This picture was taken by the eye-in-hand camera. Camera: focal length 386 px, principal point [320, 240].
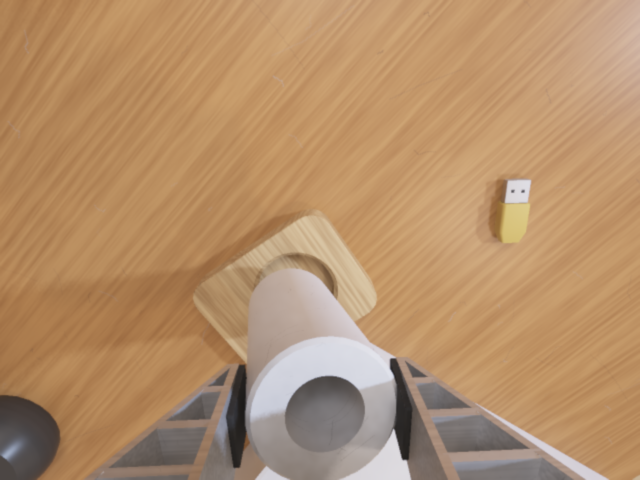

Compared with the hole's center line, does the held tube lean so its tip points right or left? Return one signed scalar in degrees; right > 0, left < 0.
-7

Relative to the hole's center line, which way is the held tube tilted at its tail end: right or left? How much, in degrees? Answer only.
right, 7 degrees

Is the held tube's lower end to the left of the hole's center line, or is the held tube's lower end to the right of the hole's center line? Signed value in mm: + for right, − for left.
-2.0

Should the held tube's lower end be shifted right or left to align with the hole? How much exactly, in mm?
right, 2.0 mm

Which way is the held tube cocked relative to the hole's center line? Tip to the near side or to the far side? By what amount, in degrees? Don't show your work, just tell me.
far side, 13 degrees

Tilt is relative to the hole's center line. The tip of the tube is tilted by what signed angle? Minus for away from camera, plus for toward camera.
-13°
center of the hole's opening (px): [296, 291]
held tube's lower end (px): [290, 309]
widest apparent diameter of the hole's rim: 77 px
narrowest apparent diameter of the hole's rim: 69 px
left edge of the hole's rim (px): [257, 289]
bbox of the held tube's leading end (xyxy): [248, 268, 331, 349]
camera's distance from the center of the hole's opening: 20.7 cm
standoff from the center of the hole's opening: 20.9 mm
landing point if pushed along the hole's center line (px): [292, 289]
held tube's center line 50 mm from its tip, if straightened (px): [284, 379]
